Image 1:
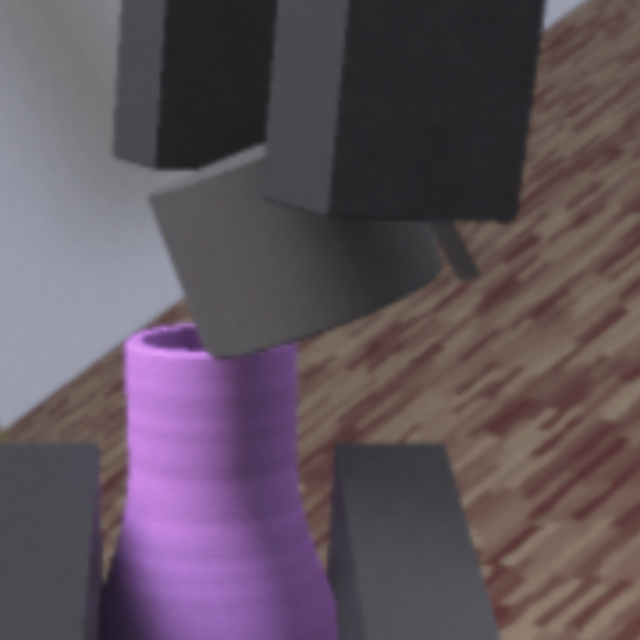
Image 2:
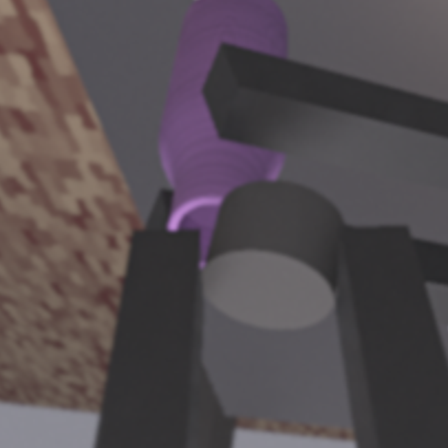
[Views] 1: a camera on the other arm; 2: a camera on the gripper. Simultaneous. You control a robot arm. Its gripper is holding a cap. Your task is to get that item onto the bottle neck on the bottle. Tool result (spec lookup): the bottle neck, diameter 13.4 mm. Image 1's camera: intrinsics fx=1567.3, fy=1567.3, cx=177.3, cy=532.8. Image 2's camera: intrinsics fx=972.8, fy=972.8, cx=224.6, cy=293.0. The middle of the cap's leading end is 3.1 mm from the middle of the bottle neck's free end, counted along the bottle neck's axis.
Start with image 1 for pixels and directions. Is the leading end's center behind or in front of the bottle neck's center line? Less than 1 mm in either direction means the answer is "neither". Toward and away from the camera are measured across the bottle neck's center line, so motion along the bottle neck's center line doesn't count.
In front

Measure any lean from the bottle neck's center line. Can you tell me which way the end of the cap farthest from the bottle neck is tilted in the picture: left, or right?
Left

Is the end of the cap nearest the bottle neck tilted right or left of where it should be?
right
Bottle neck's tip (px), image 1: [210, 338]
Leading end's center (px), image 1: [324, 311]
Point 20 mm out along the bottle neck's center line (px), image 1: [205, 73]
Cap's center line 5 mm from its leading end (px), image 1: [301, 247]
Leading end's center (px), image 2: [281, 221]
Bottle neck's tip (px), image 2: [212, 234]
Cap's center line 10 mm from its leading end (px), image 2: [269, 277]
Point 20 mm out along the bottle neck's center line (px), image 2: [203, 321]
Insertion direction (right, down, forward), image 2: [0.05, -0.62, 0.78]
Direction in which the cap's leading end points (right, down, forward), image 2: [0.20, -0.81, 0.54]
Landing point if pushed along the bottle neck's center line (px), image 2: [281, 209]
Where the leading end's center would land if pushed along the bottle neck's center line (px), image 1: [324, 353]

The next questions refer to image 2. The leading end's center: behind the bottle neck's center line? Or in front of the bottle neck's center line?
In front
